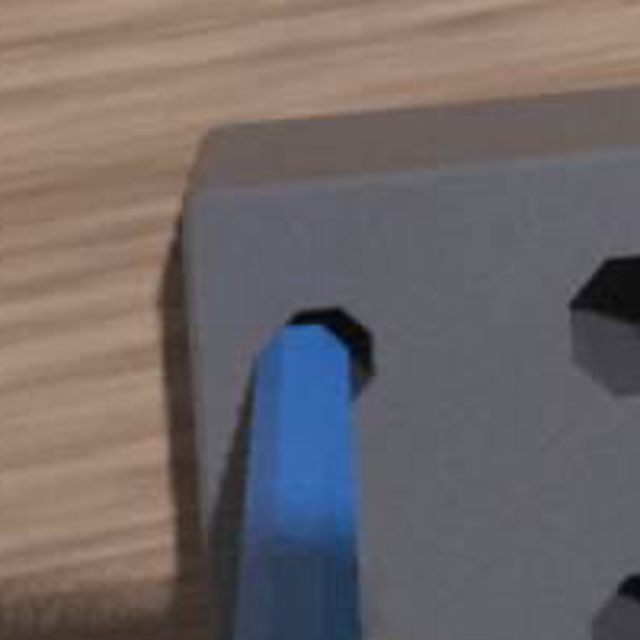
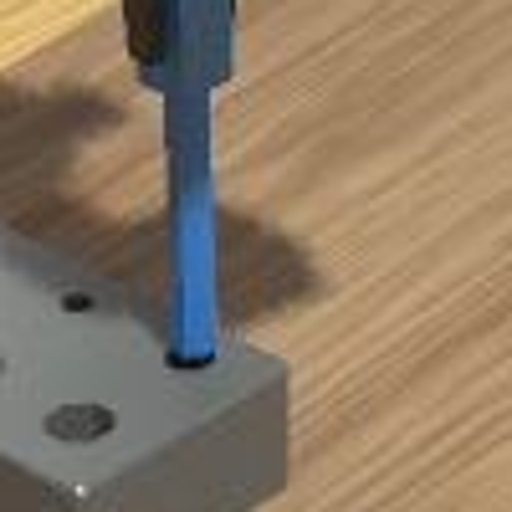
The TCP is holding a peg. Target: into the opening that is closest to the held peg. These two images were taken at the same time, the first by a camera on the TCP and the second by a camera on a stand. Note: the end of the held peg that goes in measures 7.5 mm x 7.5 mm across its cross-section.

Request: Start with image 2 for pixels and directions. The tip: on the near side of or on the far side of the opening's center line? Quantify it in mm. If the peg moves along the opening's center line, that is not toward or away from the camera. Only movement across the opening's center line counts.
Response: 1 mm to the far side
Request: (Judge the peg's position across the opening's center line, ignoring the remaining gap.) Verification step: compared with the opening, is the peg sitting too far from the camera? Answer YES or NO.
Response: YES
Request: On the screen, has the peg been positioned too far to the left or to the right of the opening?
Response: It has been positioned too far to the right.
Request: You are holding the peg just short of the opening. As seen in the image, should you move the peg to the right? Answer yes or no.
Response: No
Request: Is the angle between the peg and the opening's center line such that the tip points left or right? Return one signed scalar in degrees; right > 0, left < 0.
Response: +1
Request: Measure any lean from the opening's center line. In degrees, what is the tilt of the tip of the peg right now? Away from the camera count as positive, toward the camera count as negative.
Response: -3°
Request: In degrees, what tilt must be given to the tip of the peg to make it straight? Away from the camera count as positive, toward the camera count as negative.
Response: +3°
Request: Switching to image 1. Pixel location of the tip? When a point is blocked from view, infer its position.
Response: (302, 369)
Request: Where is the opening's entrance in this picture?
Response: (321, 362)
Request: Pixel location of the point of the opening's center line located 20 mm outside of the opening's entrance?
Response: (328, 465)
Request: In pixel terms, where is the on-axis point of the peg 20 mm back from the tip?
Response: (300, 493)
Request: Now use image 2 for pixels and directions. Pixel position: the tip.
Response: (195, 346)
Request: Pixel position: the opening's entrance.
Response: (189, 357)
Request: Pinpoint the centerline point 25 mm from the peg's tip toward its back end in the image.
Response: (190, 216)
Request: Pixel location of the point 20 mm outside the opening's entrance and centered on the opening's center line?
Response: (187, 256)
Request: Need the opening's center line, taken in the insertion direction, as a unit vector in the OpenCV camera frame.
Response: [0.08, 0.73, 0.67]
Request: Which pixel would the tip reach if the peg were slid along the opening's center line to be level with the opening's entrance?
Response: (195, 353)
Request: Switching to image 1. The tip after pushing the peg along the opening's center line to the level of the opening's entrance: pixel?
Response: (302, 363)
